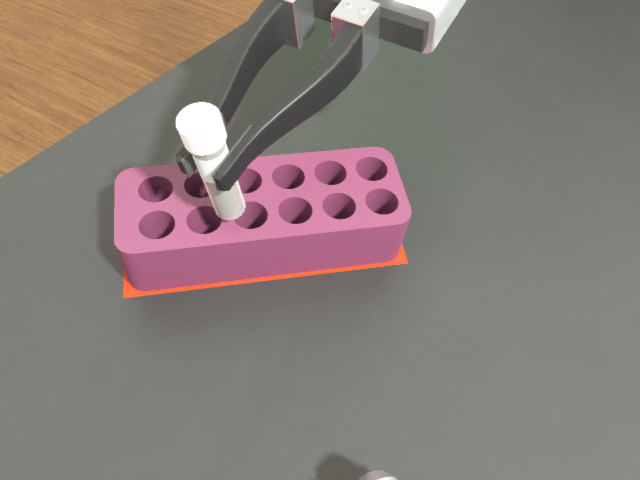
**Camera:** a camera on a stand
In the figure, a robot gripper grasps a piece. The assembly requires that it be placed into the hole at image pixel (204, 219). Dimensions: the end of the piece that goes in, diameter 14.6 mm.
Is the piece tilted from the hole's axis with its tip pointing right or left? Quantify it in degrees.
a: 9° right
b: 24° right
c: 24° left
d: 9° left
a
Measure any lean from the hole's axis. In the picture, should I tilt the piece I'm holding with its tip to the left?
Yes
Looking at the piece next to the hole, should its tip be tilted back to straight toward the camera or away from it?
Its tip should be tilted back toward the camera.
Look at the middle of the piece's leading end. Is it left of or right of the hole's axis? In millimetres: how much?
13.2 mm right
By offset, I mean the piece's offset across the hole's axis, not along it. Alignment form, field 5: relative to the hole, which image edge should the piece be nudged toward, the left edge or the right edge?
Left edge
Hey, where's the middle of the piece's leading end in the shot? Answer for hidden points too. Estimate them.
(230, 208)
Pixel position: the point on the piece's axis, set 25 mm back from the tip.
(219, 178)
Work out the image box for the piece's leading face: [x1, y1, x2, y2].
[217, 197, 244, 220]
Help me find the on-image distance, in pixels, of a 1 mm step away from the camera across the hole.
1.6
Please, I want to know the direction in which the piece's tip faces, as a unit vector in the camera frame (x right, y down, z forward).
[0.07, 0.50, 0.87]
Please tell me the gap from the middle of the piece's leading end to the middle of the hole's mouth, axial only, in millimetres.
6.9
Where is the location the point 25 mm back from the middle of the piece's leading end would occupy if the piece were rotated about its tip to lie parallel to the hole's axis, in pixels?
(227, 173)
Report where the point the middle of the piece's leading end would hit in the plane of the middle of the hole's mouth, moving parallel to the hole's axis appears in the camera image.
(231, 217)
